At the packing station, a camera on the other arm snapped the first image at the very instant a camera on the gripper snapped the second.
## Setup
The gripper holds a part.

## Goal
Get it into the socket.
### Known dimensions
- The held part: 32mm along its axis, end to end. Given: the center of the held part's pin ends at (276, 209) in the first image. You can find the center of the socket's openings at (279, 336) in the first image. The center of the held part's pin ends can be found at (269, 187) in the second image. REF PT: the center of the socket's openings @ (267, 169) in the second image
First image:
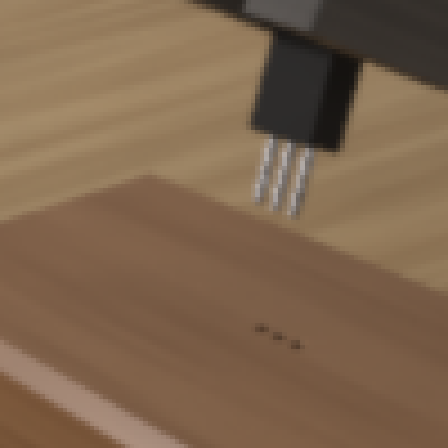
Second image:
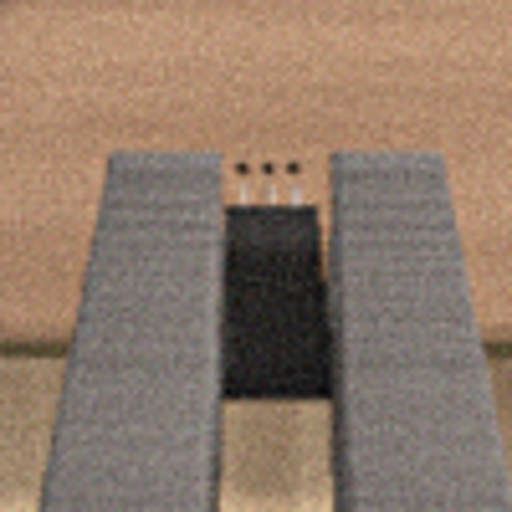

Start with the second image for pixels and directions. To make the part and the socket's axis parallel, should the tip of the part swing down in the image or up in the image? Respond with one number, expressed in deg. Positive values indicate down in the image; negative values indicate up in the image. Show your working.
Tip at (269, 187)
30 mm back along its center line: (279, 368)
If it were straight, that would be at (273, 214)
The difference has a component of 158.4 px down in the image
At about 12.55 px/mm, that's 158.4 / 12.55 = 12.6 mm
Its tail end leans asin(12.6 / 30) = 25° that way, so its tip points up in the image
So: 25
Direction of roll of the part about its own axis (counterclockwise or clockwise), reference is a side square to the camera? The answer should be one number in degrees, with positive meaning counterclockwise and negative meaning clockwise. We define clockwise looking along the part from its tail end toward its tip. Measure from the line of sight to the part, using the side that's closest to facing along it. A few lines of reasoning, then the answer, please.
Across its tip, its midline runs from (237, 187) to (301, 187)
Square to the camera, that would run from (237, 189) to (301, 185)
So it's rolled about 3° clockwise
So: -3
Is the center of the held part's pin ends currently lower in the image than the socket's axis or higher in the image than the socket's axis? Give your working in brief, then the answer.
Tip at (269, 187), socket at (267, 169)
Gap along the axis ≈ 11.5 mm
Pushed straight in, it lands at (268, 179)
Its miss has a component of 10.0 px down in the image
Scale that way ≈ 9.97 px/mm
Offset = 10.0 / 9.97 = 1.0 mm
So: Lower
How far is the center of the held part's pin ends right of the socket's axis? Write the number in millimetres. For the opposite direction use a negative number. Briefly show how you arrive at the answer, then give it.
Tip at (269, 187), socket at (267, 169)
Gap along the axis ≈ 11.5 mm
Pushed straight in, it lands at (268, 179)
Its miss has a component of 0.7 px right
Scale that way ≈ 9.98 px/mm
Offset = 0.7 / 9.98 = 0.1 mm
So: 0.1
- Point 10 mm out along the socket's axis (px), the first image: (268, 229)
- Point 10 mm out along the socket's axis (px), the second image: (268, 175)
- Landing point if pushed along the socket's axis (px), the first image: (288, 332)
